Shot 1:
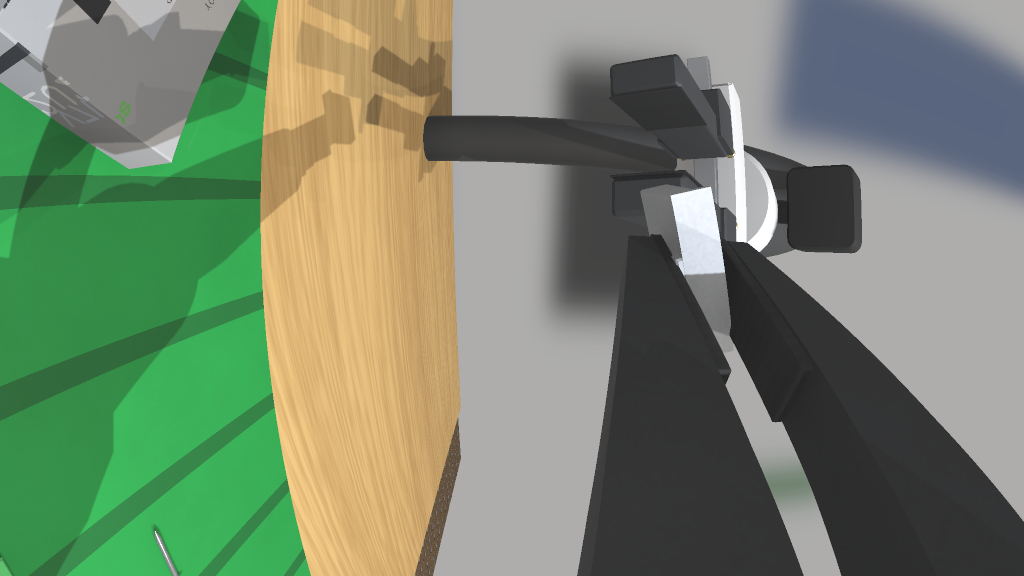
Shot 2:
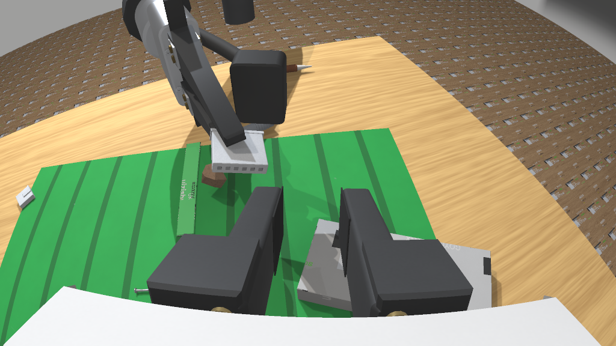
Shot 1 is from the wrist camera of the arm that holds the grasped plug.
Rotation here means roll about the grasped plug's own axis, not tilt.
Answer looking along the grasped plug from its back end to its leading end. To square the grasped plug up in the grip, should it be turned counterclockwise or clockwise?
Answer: Clockwise
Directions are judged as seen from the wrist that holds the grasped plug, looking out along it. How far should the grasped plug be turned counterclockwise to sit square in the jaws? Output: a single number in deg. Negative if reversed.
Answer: -16
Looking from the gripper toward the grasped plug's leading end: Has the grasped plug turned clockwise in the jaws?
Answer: No
